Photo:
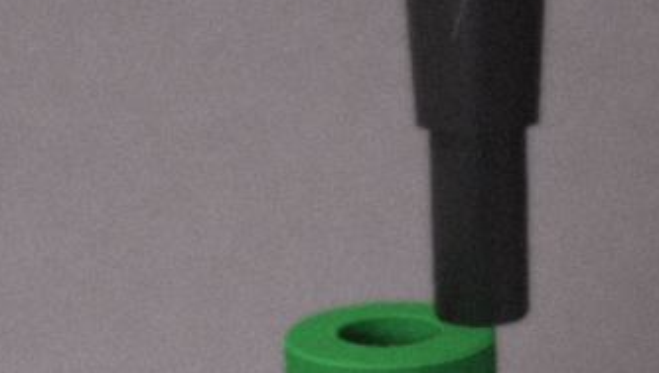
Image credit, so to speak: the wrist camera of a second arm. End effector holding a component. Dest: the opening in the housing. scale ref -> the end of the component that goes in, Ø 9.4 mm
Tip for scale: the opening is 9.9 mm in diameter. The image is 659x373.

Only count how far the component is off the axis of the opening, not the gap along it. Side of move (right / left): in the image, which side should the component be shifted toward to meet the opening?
Left

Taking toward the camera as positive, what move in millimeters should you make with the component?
4.0 mm

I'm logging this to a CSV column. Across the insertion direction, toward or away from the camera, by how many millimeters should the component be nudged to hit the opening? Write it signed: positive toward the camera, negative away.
4.0
